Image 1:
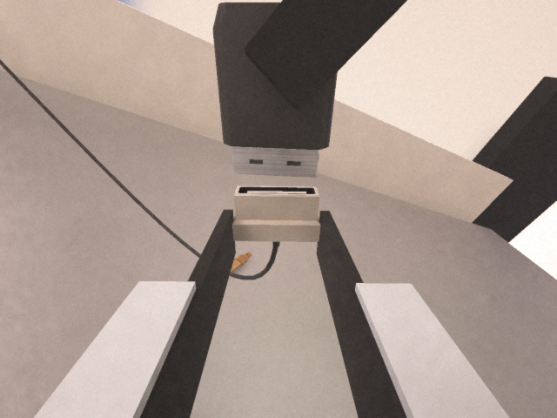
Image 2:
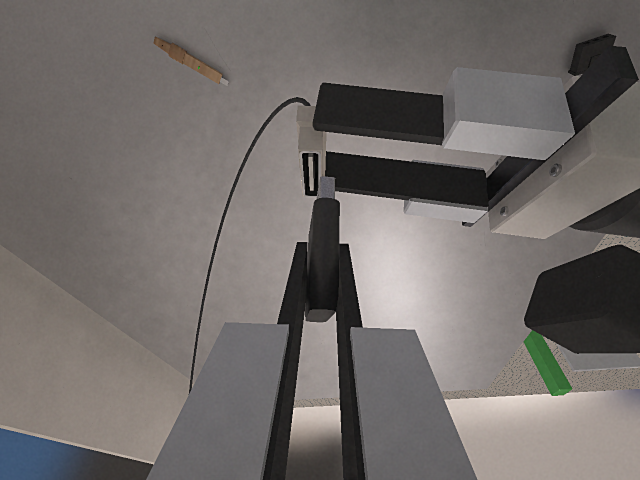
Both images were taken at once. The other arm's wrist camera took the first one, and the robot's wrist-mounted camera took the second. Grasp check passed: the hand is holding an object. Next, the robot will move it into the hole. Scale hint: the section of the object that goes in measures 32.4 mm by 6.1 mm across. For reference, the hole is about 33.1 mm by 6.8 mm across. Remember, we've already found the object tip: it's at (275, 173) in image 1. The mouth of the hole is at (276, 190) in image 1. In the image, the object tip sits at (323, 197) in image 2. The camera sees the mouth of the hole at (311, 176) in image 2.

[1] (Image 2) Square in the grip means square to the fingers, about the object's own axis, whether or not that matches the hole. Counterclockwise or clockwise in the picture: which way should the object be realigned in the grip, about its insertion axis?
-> counterclockwise
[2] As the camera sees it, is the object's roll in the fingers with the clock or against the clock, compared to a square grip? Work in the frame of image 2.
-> with the clock
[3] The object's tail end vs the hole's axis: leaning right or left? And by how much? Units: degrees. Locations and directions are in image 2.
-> 0°
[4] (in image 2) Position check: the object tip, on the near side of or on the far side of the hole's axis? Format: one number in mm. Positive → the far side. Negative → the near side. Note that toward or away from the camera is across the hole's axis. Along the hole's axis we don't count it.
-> 0.4
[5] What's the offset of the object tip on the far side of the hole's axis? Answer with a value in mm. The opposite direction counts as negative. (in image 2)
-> 0.4
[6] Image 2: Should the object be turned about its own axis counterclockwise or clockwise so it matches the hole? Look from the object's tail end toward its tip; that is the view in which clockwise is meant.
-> Counterclockwise
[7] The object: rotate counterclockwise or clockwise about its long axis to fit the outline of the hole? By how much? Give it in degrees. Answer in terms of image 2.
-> 5° counterclockwise
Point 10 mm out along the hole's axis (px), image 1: (277, 168)
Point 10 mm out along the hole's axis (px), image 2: (309, 195)
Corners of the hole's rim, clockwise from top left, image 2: (301, 152), (318, 153), (318, 196), (305, 195)
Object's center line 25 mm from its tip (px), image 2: (321, 249)
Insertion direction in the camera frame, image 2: [0.04, -0.92, 0.39]
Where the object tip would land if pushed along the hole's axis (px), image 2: (324, 178)
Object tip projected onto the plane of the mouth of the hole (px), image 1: (275, 196)
